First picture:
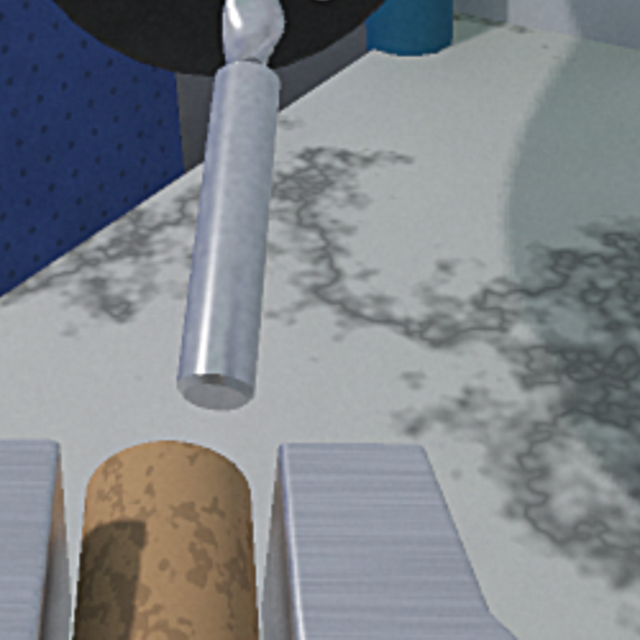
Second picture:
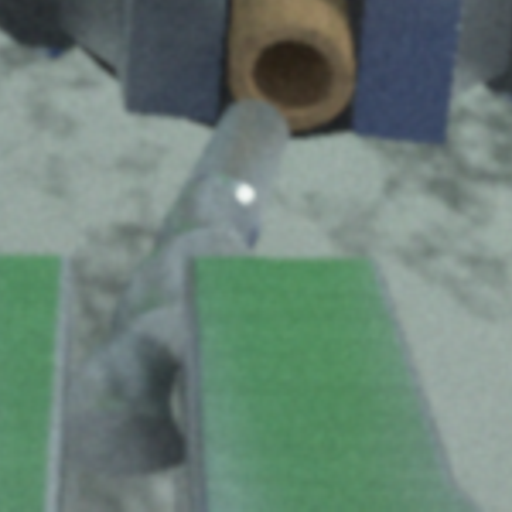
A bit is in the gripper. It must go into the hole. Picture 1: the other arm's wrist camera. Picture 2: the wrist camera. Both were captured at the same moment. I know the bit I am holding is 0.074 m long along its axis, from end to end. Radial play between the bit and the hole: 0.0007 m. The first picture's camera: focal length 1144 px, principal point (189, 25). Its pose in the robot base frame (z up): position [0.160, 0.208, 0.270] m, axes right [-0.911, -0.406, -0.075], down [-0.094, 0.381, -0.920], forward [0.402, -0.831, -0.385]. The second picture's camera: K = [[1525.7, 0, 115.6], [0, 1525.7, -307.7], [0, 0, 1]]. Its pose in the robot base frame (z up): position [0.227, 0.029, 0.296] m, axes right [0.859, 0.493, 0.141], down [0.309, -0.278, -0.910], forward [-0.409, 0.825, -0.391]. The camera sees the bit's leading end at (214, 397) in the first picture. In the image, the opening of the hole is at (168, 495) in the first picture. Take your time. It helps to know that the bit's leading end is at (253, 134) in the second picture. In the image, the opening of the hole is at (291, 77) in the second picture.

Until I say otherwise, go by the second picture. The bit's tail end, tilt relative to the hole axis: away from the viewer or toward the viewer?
toward

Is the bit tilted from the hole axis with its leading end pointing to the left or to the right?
right

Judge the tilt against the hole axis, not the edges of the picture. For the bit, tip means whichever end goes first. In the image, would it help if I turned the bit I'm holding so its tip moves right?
No
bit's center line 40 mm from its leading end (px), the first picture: (253, 25)
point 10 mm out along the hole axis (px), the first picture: (170, 392)
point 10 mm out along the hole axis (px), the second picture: (293, 134)
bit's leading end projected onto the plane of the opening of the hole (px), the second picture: (254, 77)
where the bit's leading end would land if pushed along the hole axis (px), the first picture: (217, 500)
